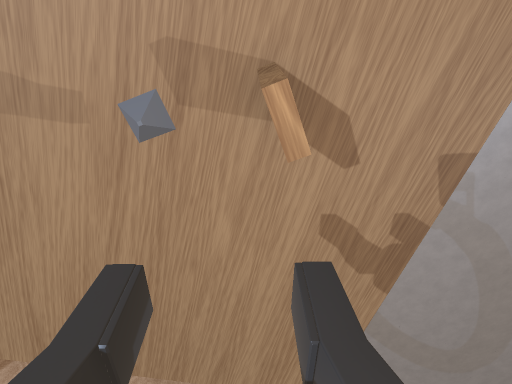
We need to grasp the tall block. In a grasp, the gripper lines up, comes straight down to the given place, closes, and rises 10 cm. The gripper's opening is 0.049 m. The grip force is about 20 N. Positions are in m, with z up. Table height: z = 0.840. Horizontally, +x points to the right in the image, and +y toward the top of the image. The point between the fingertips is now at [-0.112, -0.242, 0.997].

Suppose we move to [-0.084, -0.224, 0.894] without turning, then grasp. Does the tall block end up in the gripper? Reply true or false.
true

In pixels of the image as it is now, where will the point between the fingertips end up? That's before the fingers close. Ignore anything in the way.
[278, 140]

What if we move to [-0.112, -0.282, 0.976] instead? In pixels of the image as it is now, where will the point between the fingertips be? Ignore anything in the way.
[229, 317]
